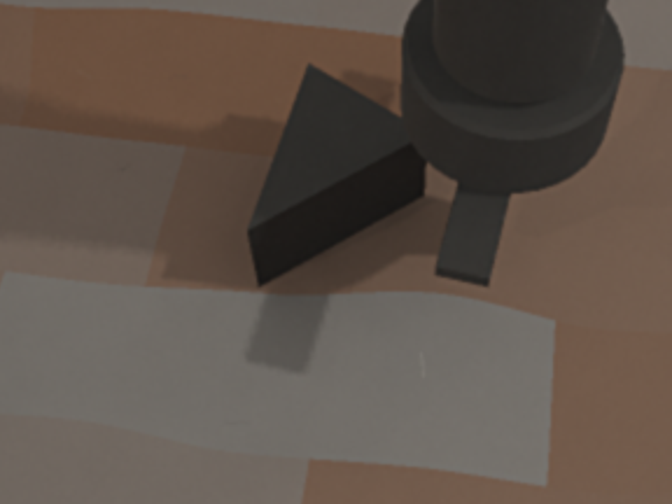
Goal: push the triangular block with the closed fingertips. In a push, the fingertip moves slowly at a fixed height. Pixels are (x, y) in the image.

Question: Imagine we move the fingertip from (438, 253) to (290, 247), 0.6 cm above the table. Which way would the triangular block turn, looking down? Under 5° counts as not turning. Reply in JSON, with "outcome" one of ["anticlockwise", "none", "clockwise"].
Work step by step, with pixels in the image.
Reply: In the image, it goes mostly left.
The center of mass is at (331, 172). Projected to the push's height, it's at (332, 193).
The push's line passes below the center of mass.
Pushing left, below the center of mass, turns it clockwise.
Answer: {"outcome": "clockwise"}
